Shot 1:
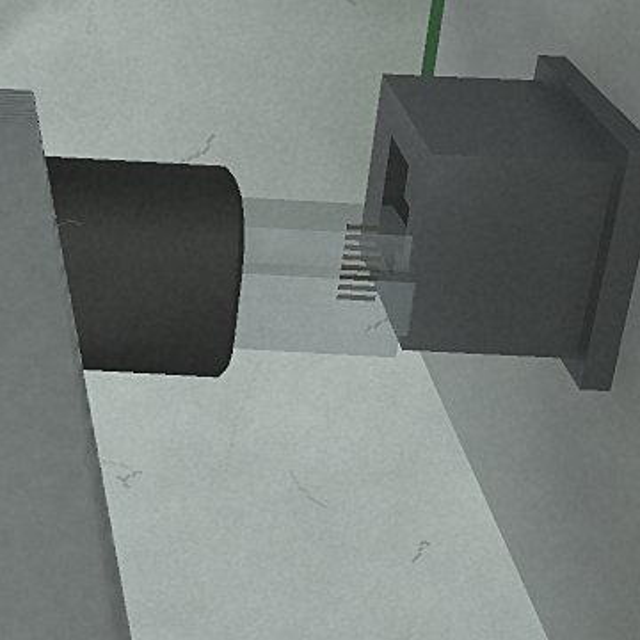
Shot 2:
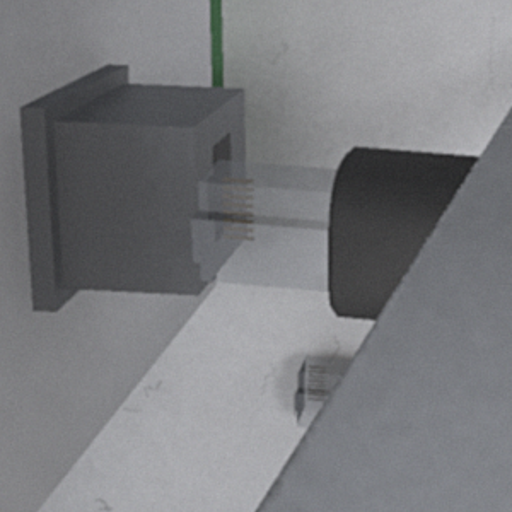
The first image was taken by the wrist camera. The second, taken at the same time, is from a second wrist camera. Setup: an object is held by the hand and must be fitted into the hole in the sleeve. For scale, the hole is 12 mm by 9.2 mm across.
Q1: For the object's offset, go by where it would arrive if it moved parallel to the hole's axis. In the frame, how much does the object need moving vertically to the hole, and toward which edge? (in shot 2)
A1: 4 mm, toward the top edge

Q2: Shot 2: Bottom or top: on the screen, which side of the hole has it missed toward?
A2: bottom

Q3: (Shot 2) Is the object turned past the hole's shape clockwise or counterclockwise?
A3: counterclockwise

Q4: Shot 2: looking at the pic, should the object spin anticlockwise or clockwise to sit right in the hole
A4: clockwise

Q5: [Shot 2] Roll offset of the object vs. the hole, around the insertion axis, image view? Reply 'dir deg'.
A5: ccw 4

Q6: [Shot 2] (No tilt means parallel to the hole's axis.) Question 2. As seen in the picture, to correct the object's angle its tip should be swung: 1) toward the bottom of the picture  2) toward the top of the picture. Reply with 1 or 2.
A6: 1

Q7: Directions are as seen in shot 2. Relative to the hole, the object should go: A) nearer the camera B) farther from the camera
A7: B

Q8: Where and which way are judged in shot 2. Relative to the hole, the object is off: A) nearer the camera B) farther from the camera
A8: A

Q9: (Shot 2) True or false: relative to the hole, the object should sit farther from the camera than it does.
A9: True
